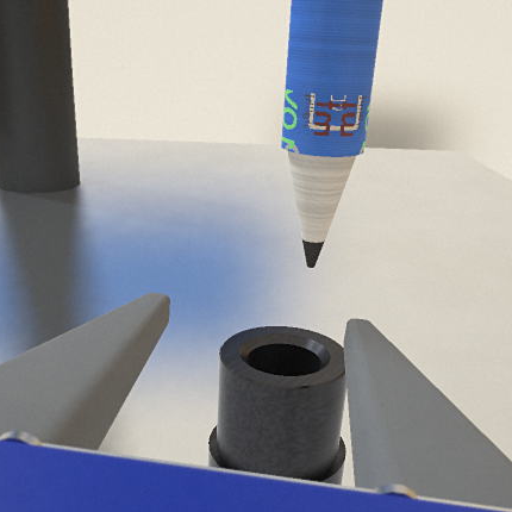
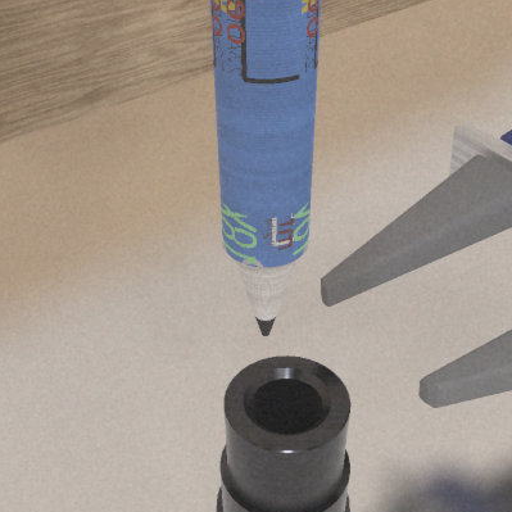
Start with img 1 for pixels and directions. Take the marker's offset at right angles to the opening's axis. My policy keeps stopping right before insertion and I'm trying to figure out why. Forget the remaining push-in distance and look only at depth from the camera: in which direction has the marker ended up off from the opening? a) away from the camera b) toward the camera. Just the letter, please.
a
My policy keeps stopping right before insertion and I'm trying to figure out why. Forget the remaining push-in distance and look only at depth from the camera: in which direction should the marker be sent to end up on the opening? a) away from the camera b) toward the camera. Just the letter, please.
b
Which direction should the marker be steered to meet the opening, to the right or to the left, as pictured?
It should be steered to the left.
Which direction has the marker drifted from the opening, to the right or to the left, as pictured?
It has drifted to the right.
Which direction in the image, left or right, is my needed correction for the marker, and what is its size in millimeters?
Left, 4 mm
